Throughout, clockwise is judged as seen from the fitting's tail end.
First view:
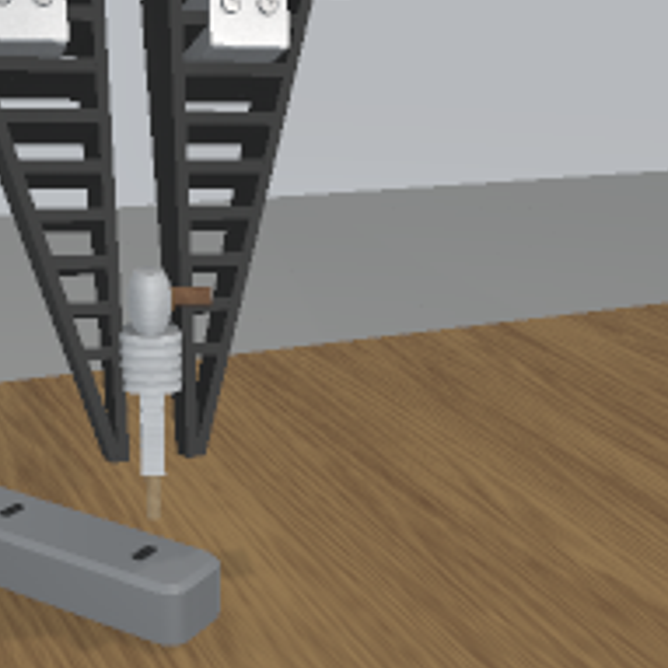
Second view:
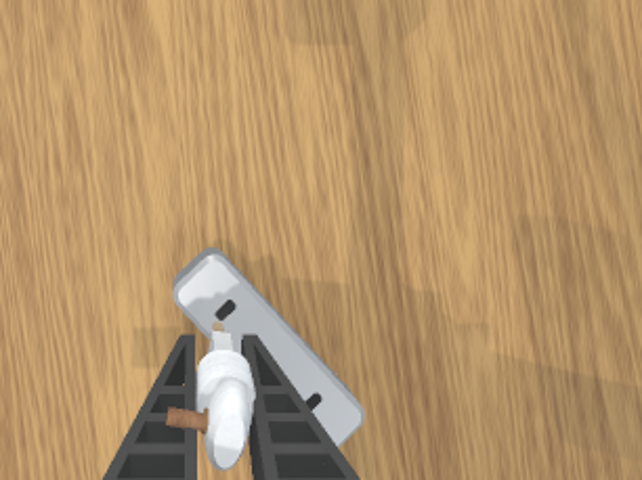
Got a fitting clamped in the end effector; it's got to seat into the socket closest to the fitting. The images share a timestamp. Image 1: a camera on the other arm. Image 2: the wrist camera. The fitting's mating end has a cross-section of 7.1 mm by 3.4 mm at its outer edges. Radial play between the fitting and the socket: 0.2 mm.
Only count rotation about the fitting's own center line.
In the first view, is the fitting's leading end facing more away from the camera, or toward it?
away
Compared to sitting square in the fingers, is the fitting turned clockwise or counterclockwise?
clockwise
